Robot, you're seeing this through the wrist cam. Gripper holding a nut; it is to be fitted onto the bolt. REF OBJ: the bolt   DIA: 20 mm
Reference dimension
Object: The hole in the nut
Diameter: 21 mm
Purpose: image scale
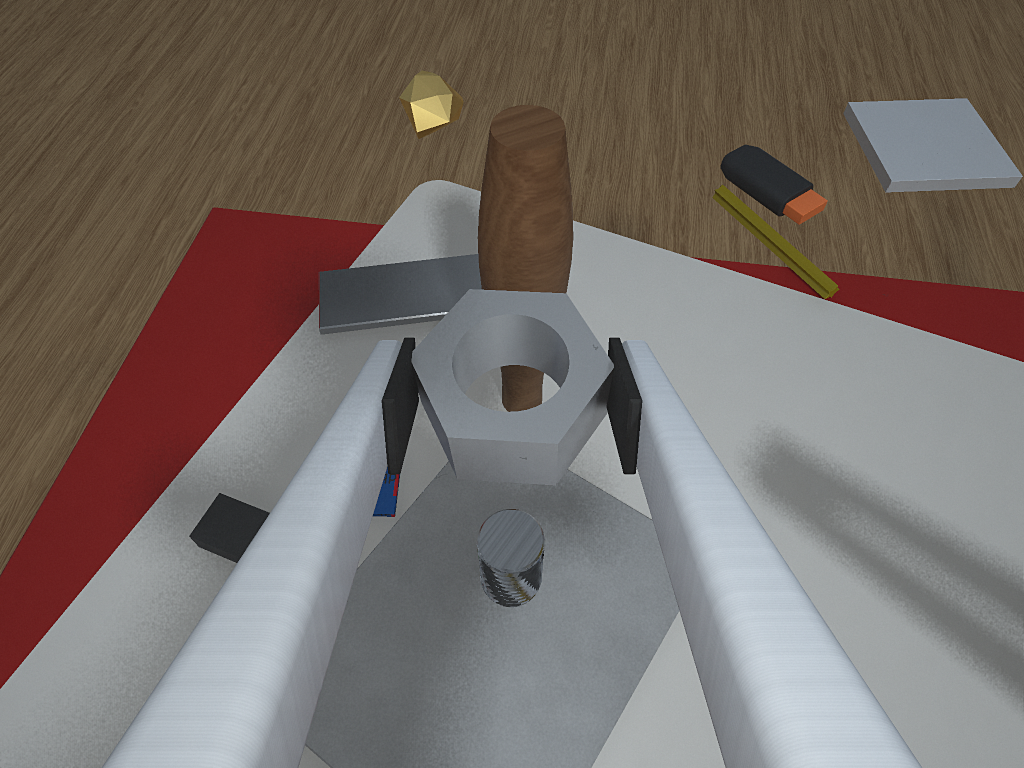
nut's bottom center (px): (513, 408)
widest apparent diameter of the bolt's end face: 63 px
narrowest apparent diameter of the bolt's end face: 59 px
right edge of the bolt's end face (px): (542, 538)
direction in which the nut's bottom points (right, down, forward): [0.03, 0.53, 0.85]
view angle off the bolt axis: 22.8°
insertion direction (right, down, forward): [0.00, 0.57, 0.82]
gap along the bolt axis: 74 mm
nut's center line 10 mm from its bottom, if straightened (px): (513, 379)
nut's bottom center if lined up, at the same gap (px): (510, 393)
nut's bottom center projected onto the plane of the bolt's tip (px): (513, 550)
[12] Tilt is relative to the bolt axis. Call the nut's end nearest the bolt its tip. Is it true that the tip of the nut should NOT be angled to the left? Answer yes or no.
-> no
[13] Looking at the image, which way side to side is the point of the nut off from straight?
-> Right
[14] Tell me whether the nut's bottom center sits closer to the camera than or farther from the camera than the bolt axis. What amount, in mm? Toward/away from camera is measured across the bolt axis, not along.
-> 4 mm closer
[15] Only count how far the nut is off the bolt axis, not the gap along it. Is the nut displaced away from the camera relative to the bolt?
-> No
